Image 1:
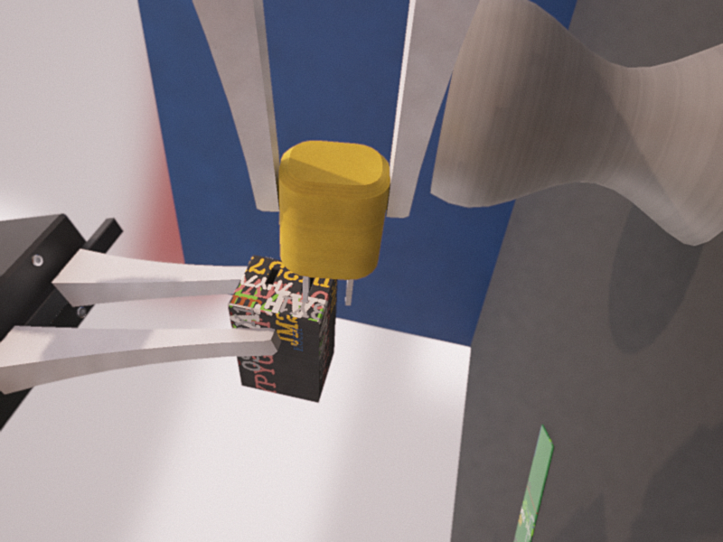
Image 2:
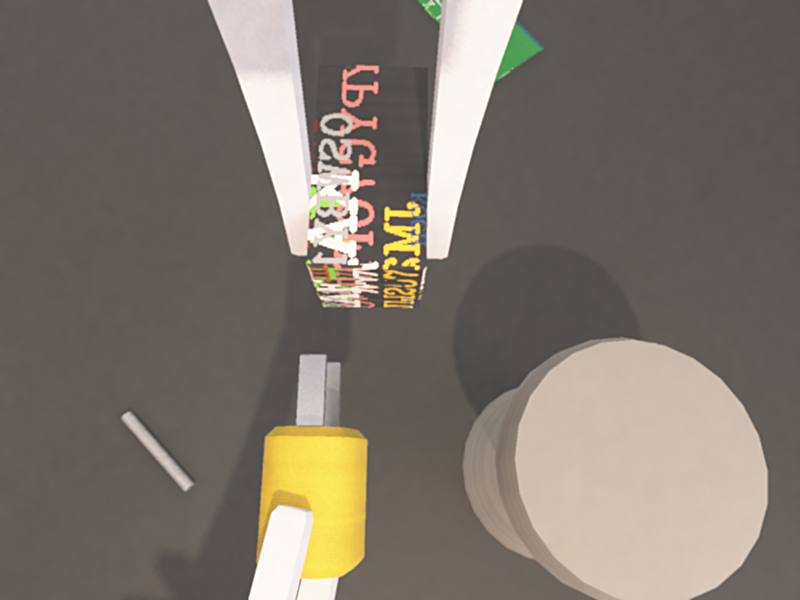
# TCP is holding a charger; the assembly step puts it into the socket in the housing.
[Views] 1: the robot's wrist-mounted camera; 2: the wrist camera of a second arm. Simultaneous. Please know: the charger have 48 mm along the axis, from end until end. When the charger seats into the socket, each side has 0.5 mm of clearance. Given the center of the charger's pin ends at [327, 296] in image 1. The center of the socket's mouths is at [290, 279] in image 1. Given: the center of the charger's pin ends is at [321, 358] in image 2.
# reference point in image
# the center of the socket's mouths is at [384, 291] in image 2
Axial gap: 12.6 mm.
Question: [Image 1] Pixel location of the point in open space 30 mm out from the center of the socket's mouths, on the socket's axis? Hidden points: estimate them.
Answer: [287, 211]
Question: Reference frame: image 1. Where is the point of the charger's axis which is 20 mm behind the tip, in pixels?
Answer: [330, 248]
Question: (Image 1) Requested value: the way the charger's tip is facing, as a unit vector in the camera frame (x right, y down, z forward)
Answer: [-0.08, 0.70, 0.71]
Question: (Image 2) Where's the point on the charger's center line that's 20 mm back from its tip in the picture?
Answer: [317, 441]
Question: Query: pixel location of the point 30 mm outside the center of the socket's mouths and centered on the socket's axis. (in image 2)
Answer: [380, 425]
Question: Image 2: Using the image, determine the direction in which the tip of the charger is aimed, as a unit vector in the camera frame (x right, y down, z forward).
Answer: [0.02, -0.97, 0.26]
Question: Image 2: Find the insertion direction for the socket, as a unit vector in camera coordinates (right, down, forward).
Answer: [0.02, -0.96, 0.28]
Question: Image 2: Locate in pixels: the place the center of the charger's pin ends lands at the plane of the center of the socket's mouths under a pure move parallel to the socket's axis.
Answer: [324, 309]
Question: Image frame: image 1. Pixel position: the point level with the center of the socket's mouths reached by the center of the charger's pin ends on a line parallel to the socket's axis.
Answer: [326, 323]
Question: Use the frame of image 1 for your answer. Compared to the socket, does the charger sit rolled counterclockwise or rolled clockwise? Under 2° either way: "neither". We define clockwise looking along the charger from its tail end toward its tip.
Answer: counterclockwise
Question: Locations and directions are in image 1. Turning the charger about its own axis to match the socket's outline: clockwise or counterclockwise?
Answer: clockwise
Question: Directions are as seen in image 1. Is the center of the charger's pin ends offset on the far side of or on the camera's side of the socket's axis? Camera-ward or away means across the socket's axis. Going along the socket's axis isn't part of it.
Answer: camera's side
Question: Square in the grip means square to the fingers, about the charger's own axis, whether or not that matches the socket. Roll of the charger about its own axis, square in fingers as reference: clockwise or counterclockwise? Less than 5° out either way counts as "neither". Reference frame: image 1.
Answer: neither
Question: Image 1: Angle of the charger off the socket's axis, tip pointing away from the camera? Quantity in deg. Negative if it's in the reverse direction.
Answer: 0
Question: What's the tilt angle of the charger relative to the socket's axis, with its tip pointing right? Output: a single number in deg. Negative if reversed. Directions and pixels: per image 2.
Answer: 0
